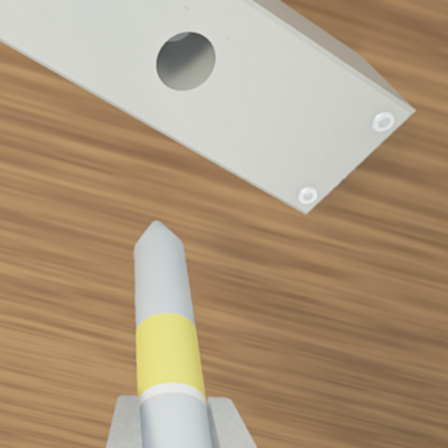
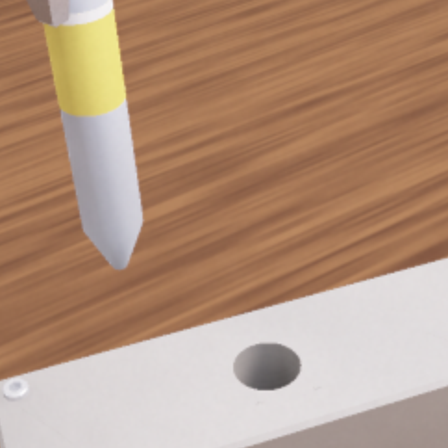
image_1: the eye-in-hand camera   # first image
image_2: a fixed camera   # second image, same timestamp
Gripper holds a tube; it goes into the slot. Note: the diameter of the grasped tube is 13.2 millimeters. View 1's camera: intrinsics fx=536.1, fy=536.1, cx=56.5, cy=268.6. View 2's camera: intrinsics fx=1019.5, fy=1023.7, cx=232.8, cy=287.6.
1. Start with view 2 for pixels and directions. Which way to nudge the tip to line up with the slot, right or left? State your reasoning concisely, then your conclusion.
Tip at [119, 265], slot at [267, 366]
Gap along the axis ≈ 2.1 mm
Pushed straight in, it lands at [121, 272]
Its miss has a component of 134.0 px left
Scale that way ≈ 4.71 px/mm
Offset = 134.0 / 4.71 = 28.5 mm
=> right
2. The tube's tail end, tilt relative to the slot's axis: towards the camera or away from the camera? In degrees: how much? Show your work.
Tip at [119, 265]
50 mm back along its center line: [85, 61]
If it were straight, that would be at [86, 61]
The difference has a component of 0.2 px away from the camera
At about 2.42 px/mm, that's 0.2 / 2.42 = 0.1 mm
Its tail end leans asin(0.1 / 50) = 0° that way
=> 0°
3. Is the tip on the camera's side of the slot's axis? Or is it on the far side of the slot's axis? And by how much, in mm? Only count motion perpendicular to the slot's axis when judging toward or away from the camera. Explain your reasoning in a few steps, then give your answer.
View 2: tip at [119, 265], slot at [267, 366]
View 1: tip at [156, 225], slot at [185, 62]
Let g be the gap along the axis, d the offset away from view 2's camera, and s the offset to the right in view 2
s ≈ -28.5 mm
In view 2 it looks 24.0 mm out along the axis: 0.72 g + 0.7 d + 0.07 s = 24.0
In view 1 it looks -18.7 mm across the axis (right is positive): -0.9 d - 0.45 s = -18.7
Solving: g = 2.0 mm, d = 35.0 mm
=> 35.0 mm to the far side
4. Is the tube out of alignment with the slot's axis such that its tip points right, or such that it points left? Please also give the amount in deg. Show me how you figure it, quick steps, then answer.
Tip at [119, 265]
50 mm back along its center line: [85, 61]
If it were straight, that would be at [86, 61]
The difference has a component of 0.3 px left
At about 5.22 px/mm, that's 0.3 / 5.22 = 0.1 mm
Its tail end leans asin(0.1 / 50) = 0° that way
=> 0°
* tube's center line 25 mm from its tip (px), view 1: [161, 284]
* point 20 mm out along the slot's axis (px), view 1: [194, 96]
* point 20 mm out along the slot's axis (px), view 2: [263, 289]
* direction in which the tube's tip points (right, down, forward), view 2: [0.06, 0.77, 0.64]
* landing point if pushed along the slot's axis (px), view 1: [156, 221]
